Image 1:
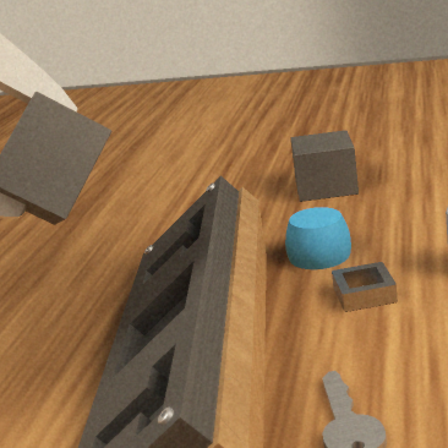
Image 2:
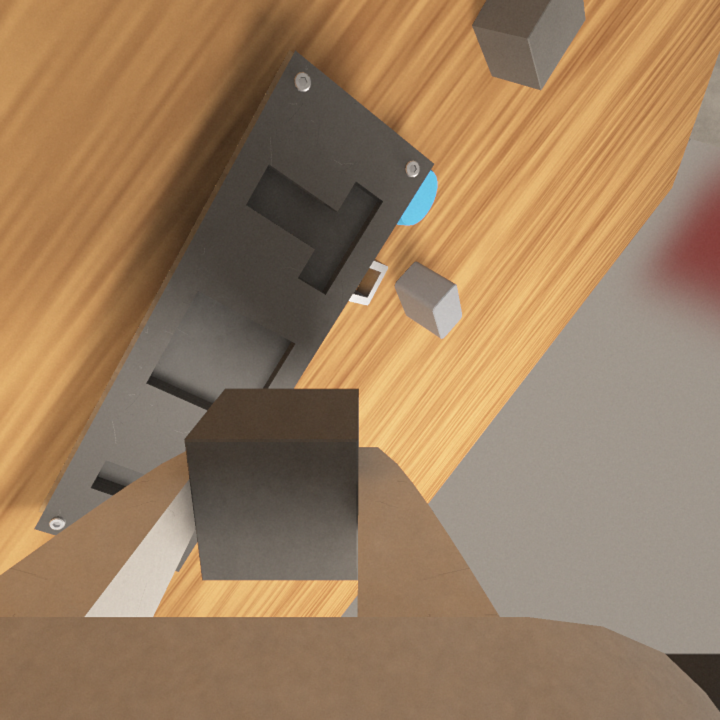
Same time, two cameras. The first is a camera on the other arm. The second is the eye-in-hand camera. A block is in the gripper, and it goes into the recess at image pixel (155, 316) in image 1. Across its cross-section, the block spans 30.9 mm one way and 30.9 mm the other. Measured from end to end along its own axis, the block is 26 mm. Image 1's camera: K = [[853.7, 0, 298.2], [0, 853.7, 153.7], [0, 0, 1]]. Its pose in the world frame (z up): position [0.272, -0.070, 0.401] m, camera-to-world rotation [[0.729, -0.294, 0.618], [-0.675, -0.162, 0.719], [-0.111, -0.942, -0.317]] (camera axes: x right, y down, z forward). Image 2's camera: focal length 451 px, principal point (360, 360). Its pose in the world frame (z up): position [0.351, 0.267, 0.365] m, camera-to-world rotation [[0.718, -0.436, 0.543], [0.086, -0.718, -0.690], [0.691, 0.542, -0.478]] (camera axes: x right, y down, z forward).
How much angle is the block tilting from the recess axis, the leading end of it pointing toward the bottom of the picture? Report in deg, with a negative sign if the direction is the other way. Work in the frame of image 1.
-13.3
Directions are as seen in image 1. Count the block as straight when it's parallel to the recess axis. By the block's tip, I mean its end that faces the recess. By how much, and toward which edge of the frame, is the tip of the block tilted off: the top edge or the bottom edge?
13.3° toward the top edge
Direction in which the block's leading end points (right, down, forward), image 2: [0.00, -0.29, 0.96]
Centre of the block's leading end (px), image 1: (82, 179)
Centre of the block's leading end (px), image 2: (294, 448)
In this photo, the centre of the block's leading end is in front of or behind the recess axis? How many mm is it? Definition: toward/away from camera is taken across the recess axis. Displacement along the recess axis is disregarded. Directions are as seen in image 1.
In front, 3 mm
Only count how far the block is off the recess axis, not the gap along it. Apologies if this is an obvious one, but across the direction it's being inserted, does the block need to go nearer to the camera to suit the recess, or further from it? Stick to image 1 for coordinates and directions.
further
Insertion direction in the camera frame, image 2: [-0.23, -0.33, 0.92]
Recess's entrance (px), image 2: (222, 363)
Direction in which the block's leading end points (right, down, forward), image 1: [0.84, 0.46, 0.27]
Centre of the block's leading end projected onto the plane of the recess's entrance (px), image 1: (194, 272)
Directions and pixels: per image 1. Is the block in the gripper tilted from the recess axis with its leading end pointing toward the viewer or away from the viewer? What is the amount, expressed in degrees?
Toward, 0.6 deg
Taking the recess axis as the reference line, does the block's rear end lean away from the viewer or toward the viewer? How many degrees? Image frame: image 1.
Away, 0.6 deg
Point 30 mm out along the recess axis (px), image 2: (216, 400)
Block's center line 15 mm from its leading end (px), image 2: (285, 482)
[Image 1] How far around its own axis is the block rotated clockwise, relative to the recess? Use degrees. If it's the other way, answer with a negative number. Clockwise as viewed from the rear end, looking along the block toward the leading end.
-33.1
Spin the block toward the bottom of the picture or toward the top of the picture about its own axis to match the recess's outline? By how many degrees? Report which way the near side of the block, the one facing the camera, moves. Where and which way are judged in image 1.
Down, 33.1 deg
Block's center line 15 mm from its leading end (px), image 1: (40, 158)
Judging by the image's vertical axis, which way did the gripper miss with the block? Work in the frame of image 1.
Up
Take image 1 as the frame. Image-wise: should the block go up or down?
Down
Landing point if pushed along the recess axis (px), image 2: (281, 375)
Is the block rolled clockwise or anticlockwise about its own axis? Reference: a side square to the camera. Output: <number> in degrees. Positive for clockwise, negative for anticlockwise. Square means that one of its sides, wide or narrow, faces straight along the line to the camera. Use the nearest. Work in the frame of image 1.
-9.0
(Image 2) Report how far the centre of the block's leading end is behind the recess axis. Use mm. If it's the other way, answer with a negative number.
5
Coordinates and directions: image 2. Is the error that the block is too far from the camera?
Yes
